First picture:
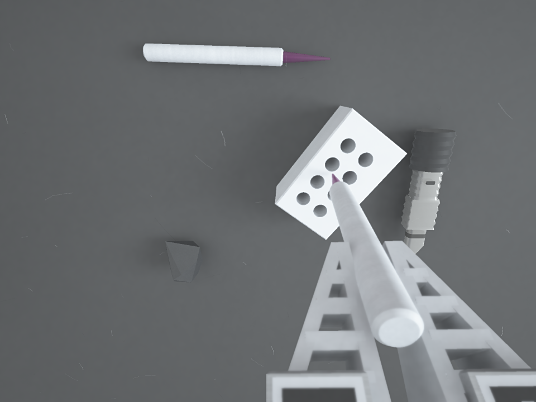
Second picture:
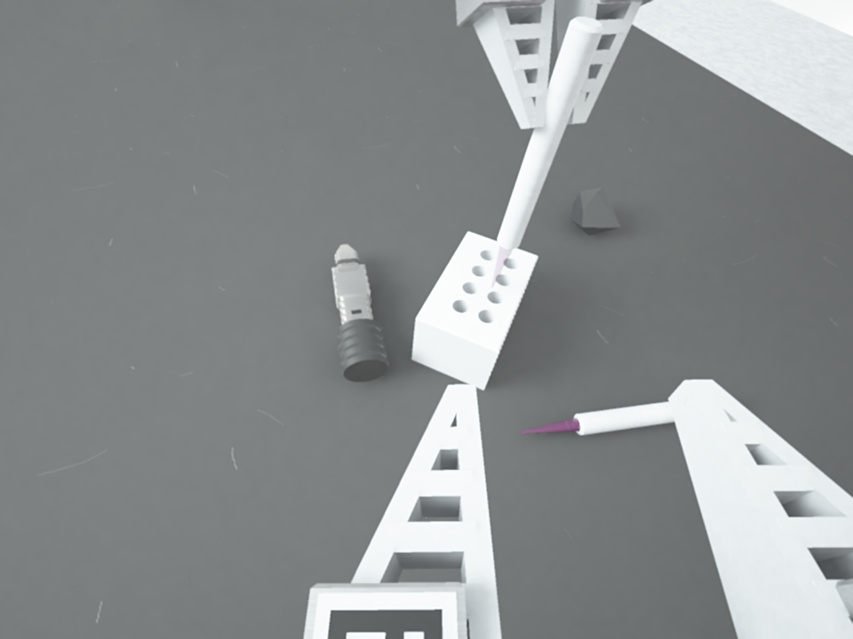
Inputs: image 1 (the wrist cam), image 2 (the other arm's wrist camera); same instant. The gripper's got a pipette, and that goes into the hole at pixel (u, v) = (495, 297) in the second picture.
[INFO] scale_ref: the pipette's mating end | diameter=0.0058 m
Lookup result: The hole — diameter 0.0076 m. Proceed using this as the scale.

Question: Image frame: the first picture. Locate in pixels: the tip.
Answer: [332, 174]
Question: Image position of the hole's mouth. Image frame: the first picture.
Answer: [332, 164]
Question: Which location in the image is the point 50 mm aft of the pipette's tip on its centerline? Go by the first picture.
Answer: [349, 213]
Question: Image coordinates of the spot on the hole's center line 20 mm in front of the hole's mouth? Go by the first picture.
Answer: [339, 175]
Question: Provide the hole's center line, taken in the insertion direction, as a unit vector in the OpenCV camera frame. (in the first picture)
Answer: [0.06, -0.36, 0.93]
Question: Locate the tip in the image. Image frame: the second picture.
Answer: [491, 287]
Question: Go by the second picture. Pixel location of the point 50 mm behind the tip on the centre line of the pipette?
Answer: [526, 191]
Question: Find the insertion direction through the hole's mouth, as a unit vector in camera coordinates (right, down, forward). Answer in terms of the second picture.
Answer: [-0.08, 0.61, 0.79]
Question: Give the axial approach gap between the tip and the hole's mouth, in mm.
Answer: 2 mm
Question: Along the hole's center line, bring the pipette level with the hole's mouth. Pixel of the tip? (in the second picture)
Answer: [491, 289]
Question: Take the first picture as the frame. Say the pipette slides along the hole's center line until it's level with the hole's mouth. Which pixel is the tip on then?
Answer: [332, 173]
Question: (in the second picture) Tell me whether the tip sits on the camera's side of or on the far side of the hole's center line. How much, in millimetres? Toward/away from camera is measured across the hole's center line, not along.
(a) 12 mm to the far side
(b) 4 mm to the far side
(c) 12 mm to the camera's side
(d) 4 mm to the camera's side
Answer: b
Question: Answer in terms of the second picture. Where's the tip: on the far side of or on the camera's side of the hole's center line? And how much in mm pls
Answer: far side, 4 mm
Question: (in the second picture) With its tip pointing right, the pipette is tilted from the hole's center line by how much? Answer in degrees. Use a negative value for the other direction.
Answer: -2
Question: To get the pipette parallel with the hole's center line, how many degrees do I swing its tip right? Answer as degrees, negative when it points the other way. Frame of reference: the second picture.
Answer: 2
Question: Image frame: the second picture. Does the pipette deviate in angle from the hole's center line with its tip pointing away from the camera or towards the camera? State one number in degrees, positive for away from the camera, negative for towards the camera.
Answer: -1
